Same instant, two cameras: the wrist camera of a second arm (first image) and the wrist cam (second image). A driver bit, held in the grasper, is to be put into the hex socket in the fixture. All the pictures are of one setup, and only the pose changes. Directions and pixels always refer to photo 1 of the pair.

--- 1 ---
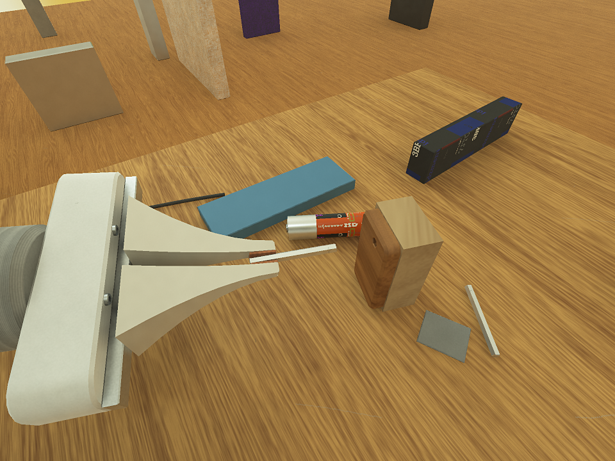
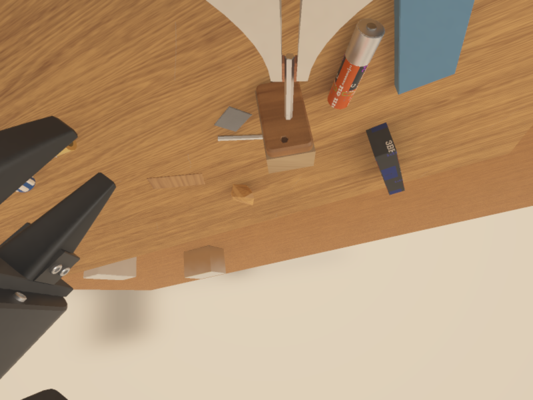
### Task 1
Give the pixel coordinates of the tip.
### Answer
[335, 247]
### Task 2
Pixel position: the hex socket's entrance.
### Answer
[374, 242]
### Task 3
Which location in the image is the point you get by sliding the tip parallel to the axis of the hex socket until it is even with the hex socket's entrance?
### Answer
[371, 240]

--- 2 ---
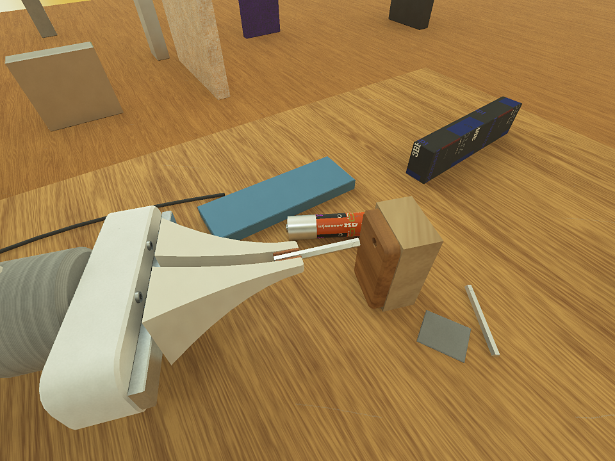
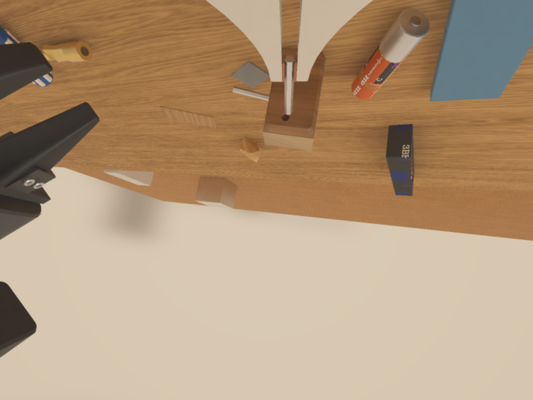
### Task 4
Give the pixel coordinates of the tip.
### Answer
[359, 242]
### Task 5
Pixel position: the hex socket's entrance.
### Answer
[374, 242]
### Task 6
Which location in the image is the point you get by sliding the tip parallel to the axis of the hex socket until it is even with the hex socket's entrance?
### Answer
[373, 239]

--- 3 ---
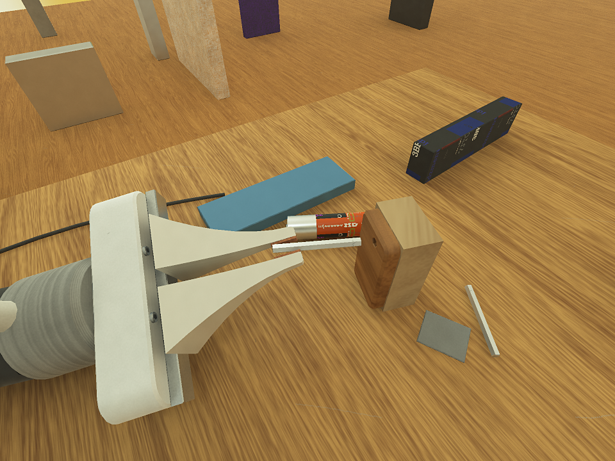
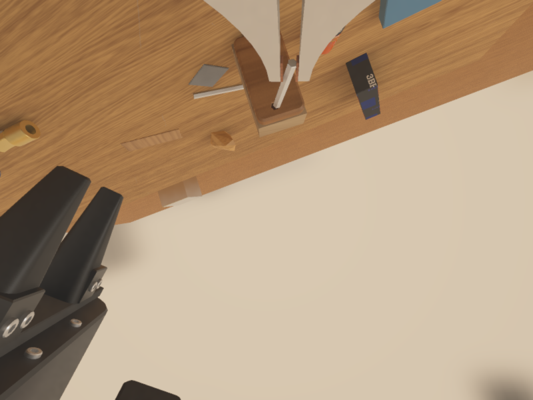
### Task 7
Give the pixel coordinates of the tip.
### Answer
[360, 241]
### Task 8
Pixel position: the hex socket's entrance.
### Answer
[374, 242]
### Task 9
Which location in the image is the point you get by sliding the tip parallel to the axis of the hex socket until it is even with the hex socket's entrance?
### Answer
[375, 238]
